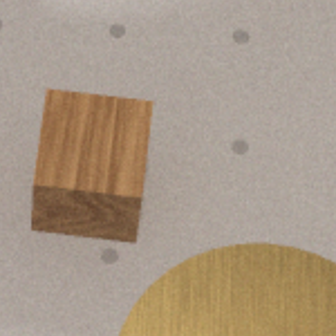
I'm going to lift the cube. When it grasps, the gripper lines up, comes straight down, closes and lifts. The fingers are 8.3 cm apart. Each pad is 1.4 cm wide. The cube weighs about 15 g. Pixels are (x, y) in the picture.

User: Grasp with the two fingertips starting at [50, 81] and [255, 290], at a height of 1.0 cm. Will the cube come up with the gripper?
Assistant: No.
